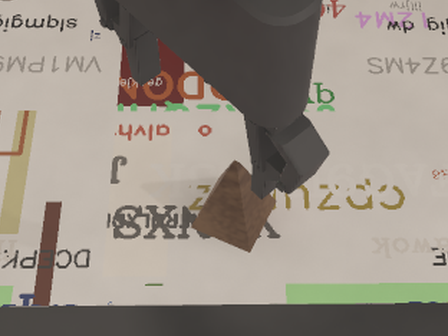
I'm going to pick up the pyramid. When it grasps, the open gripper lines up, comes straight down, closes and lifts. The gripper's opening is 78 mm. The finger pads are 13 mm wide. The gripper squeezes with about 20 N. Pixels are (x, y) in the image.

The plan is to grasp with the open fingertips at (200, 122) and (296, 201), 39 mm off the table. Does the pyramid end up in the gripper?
No
